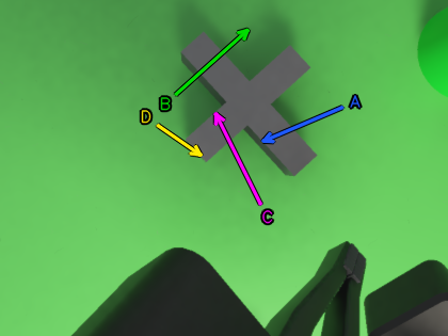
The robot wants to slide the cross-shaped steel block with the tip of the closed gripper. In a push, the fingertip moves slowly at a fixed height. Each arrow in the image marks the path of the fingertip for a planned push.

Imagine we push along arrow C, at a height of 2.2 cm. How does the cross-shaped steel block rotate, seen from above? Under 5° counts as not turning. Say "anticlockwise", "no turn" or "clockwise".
clockwise
